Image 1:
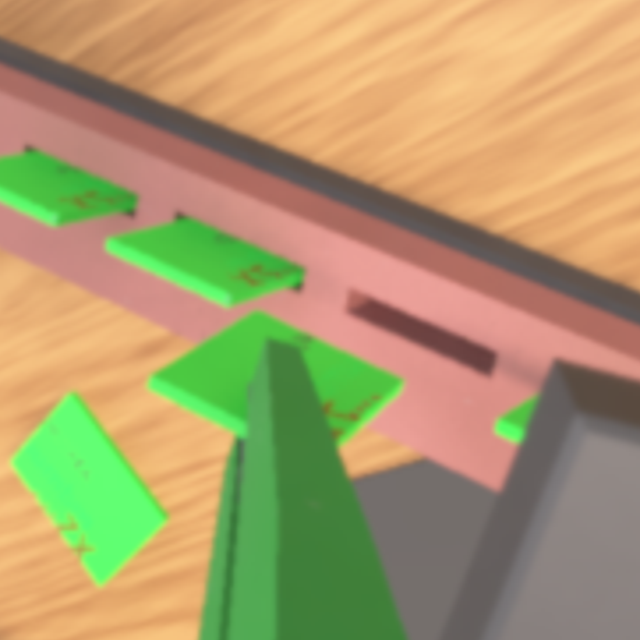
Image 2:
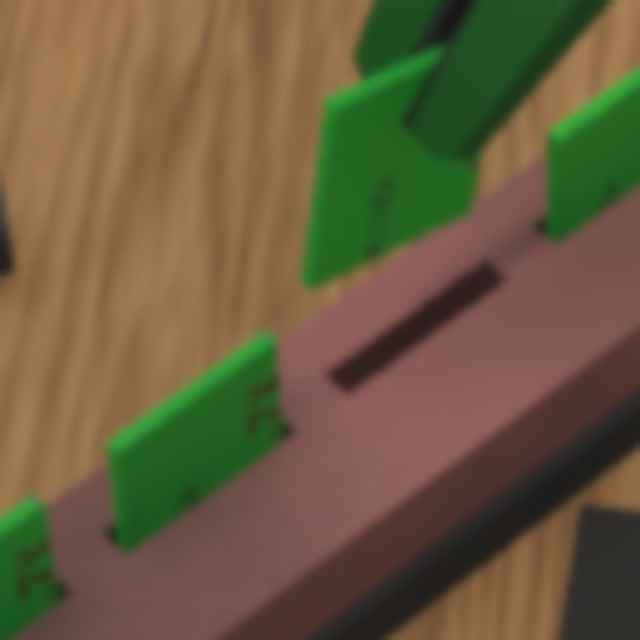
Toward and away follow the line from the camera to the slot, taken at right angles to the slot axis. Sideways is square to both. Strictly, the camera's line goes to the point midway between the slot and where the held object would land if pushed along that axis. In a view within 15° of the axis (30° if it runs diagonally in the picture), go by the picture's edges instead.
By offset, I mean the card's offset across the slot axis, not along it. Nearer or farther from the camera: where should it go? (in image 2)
farther

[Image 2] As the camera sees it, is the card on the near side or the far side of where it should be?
the near side

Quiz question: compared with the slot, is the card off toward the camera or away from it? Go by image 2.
Toward it

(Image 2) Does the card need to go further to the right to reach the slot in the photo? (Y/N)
Y

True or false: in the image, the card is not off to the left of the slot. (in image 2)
False

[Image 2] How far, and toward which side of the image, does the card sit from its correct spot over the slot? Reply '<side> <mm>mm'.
left 3.4mm

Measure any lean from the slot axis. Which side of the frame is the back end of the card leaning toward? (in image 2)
Right

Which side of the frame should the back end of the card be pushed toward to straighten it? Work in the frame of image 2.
Left

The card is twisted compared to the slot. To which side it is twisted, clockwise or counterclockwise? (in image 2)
Clockwise

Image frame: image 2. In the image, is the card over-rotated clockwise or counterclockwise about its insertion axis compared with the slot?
clockwise

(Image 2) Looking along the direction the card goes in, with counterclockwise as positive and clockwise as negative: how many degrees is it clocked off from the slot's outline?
-5°

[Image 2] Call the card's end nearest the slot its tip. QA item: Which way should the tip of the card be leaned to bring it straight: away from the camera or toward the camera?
The tip should be leaned 5° away from the camera.
